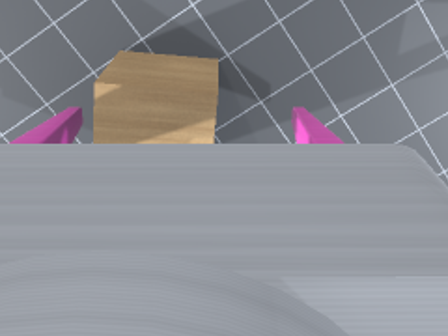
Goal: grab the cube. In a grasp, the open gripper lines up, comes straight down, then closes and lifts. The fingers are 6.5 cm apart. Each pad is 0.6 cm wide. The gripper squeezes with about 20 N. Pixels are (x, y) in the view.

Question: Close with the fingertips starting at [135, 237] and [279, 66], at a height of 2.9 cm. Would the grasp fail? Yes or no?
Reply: Yes
